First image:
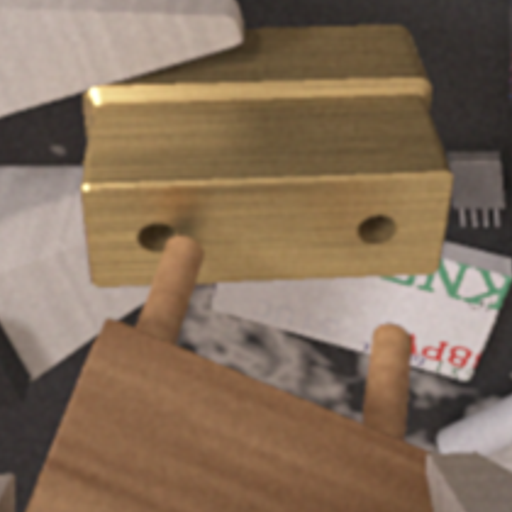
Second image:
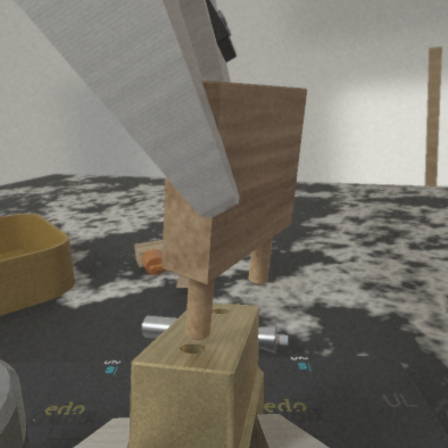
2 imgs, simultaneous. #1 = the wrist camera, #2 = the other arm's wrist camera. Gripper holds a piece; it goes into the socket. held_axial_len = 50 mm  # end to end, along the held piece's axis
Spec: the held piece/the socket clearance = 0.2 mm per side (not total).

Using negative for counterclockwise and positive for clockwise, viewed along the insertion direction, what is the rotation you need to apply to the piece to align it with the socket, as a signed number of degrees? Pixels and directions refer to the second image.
-19°
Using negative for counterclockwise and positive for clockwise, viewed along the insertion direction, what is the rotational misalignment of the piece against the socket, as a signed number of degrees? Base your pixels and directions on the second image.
+19°
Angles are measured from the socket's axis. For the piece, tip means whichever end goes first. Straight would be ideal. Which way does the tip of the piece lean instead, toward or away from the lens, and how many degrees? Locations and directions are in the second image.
Away from the lens, 17°
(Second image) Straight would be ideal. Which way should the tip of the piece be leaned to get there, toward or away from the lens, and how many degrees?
Toward the lens, 17°
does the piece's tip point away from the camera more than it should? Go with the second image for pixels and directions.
yes
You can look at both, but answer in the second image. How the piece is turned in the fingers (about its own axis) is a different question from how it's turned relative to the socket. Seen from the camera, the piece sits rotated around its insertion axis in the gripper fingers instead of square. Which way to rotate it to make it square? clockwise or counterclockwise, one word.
counterclockwise
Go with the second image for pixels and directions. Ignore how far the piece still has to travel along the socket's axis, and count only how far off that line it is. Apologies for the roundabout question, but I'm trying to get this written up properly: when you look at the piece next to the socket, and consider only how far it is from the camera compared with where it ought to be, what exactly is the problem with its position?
It's too far from the camera
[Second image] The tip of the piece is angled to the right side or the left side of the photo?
It is angled to the left side.
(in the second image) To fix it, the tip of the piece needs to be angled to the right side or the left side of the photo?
It needs to be angled to the right side.
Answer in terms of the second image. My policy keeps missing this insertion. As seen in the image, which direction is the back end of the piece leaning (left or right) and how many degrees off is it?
Right, 3 degrees
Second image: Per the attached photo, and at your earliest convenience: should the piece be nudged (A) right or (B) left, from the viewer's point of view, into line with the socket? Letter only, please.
B
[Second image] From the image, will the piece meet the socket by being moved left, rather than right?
Yes
